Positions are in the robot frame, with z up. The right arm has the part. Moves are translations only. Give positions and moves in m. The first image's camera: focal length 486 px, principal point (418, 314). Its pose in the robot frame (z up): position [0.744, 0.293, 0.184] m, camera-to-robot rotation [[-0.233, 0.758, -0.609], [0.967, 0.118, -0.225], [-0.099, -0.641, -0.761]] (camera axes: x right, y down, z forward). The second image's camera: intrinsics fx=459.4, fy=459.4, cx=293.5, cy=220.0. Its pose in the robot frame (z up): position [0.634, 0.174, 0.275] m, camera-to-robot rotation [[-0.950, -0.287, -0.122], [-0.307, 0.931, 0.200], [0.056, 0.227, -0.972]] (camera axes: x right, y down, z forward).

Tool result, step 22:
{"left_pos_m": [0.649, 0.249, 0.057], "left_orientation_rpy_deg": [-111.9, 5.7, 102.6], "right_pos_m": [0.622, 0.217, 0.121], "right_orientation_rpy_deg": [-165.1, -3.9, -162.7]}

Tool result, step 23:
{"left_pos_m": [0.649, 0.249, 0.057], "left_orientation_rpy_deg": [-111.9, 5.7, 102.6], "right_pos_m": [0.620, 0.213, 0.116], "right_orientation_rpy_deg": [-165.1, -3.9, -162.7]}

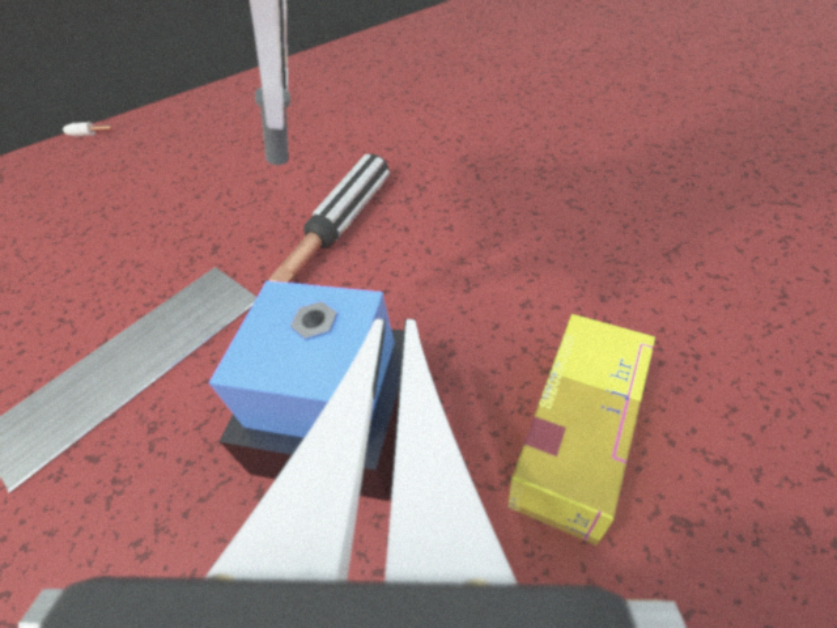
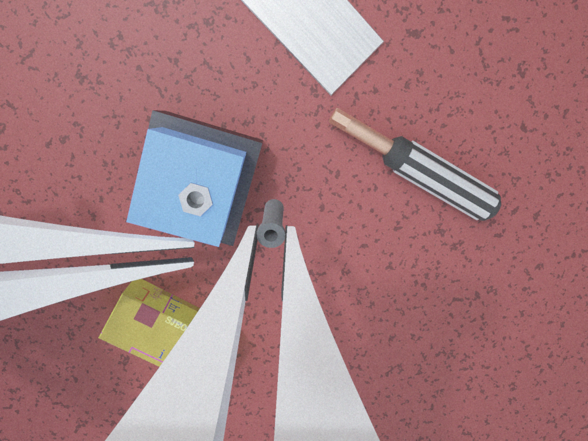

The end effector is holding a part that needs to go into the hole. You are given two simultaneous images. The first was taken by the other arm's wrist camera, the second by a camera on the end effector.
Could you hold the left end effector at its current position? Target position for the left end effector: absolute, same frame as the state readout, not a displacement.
[0.649, 0.249, 0.057]
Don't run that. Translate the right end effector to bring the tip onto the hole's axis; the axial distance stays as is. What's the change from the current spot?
[0.033, 0.015, 0.000]
